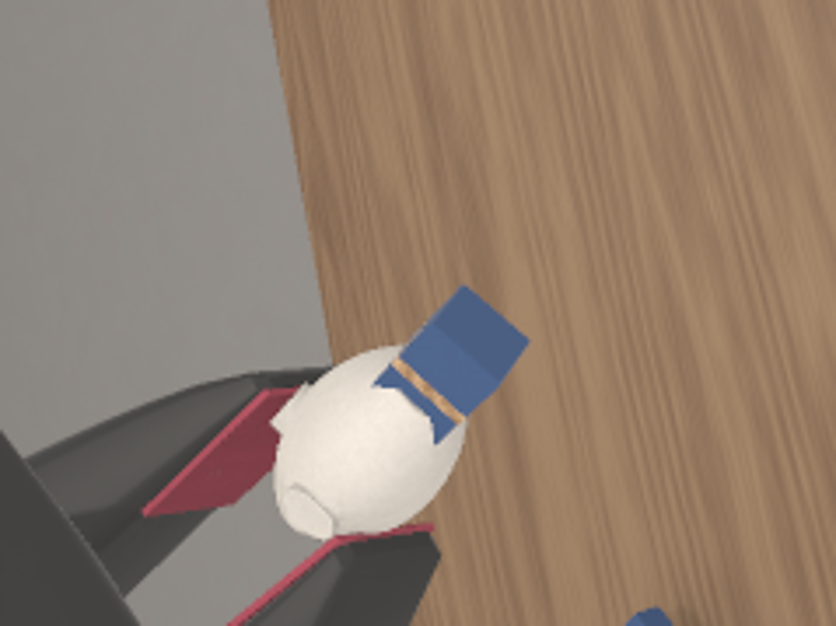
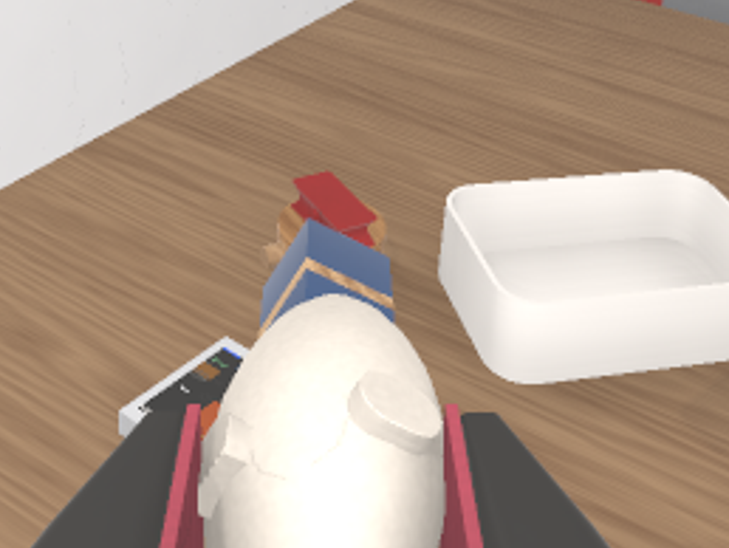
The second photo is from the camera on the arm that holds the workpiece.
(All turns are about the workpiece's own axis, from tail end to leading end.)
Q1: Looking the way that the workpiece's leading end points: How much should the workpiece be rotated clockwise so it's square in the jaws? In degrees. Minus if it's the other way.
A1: -29
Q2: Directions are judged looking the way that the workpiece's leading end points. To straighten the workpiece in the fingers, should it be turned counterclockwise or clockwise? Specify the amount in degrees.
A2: Counterclockwise, 29°
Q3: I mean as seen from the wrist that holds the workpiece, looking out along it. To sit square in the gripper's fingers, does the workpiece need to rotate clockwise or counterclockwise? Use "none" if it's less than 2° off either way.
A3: Counterclockwise
